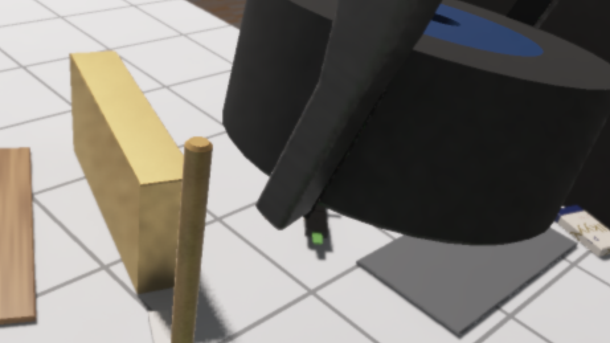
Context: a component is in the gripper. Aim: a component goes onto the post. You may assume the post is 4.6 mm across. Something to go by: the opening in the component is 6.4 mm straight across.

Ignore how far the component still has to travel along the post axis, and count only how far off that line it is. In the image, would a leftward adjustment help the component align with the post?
Yes

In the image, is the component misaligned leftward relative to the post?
No

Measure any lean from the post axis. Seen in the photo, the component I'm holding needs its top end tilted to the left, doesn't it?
Yes

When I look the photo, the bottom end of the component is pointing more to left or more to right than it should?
left

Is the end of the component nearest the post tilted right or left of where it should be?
left

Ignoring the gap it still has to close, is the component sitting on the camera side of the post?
Yes

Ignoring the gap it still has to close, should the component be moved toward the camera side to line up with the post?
No

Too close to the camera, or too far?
Too close.

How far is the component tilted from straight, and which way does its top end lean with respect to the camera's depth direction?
8 degrees, top end away from the camera

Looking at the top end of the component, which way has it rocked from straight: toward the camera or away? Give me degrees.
Away from the camera, 8°

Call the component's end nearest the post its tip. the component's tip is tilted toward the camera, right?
yes
